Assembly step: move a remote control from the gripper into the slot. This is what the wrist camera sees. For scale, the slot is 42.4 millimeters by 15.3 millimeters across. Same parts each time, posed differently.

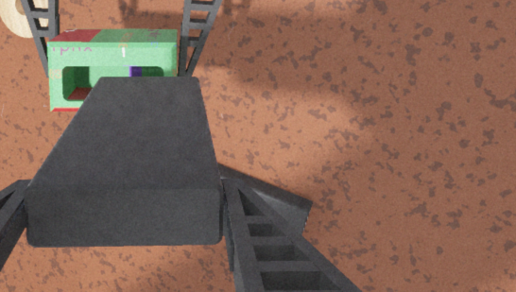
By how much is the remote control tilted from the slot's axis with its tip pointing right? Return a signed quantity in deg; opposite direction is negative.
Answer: -1
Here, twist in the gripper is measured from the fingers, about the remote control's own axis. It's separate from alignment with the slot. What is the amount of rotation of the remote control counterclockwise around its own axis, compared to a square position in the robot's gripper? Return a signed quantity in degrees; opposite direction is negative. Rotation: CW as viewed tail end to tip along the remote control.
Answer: 0
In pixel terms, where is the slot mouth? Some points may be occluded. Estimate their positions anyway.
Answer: (113, 84)
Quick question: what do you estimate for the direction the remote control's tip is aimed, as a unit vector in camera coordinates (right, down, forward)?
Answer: [-0.05, -0.18, 0.98]

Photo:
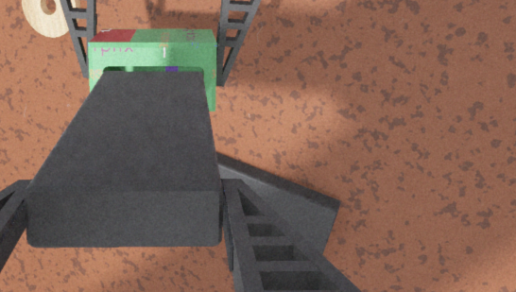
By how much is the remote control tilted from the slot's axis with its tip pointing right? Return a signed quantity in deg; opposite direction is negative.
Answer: 0
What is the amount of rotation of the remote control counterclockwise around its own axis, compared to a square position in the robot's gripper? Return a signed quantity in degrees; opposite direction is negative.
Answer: 0
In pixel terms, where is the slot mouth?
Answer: (153, 84)
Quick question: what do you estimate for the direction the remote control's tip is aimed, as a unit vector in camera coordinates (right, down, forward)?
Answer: [-0.03, -0.20, 0.98]

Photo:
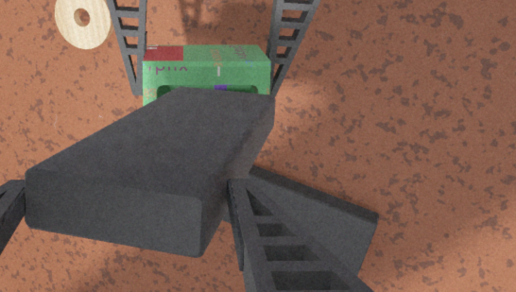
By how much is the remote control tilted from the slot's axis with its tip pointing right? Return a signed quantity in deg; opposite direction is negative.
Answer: 15
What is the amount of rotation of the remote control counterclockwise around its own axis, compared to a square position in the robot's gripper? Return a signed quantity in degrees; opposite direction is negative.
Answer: -2
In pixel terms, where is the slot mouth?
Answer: (207, 102)
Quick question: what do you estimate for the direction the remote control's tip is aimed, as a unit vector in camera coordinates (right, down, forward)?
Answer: [0.26, -0.12, 0.96]

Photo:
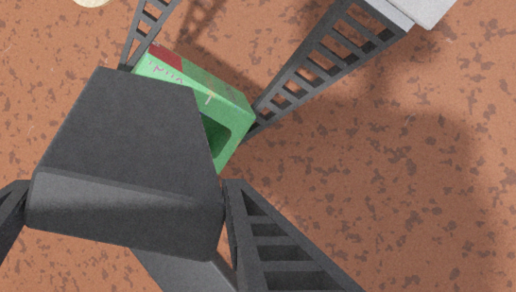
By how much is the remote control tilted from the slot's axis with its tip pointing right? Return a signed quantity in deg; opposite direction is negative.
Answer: -1
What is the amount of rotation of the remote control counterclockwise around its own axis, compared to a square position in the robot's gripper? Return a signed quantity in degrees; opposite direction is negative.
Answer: -14
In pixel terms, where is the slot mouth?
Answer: (181, 121)
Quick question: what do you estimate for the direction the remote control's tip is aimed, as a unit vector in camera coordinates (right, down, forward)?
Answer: [-0.07, -0.18, 0.98]

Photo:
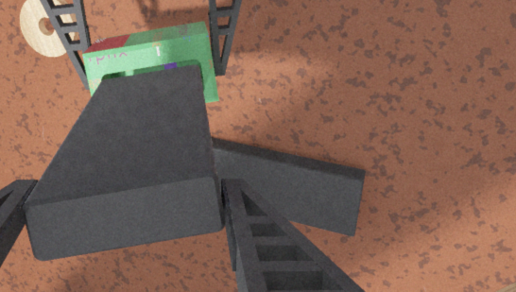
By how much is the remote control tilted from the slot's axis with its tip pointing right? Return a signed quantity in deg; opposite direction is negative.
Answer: 0
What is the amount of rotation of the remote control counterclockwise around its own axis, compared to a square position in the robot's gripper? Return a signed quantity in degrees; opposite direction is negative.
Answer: 10
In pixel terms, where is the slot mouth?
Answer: (153, 84)
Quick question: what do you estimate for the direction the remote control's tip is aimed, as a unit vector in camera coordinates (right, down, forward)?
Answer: [-0.03, -0.20, 0.98]

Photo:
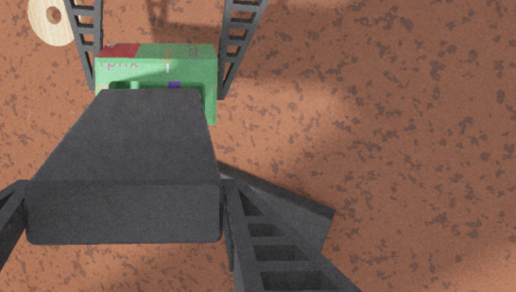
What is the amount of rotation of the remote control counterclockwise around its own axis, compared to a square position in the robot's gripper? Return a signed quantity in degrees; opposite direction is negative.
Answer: 0
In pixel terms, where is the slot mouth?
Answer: (156, 98)
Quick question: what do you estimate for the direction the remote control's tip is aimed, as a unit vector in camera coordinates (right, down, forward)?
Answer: [-0.04, -0.13, 0.99]

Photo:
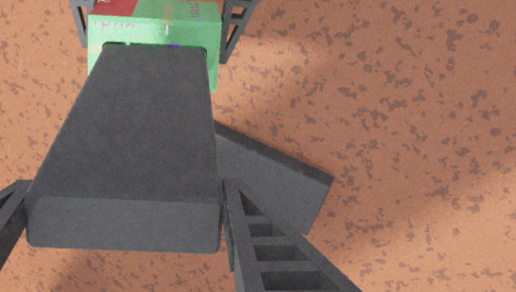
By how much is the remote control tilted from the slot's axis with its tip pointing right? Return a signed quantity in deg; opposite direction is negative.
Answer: 0
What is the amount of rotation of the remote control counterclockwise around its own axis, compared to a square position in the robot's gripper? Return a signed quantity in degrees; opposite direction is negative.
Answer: -3
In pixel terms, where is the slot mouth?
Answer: (154, 61)
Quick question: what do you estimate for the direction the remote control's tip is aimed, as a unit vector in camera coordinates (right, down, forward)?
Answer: [-0.02, -0.31, 0.95]

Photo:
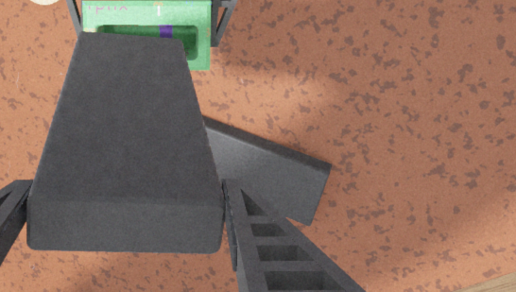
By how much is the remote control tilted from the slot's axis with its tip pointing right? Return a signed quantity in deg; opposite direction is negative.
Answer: -4
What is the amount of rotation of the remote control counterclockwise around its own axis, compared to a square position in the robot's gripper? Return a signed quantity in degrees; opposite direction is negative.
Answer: -6
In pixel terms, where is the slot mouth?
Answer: (148, 42)
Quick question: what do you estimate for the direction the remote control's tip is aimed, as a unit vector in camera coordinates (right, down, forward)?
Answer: [-0.11, -0.36, 0.93]
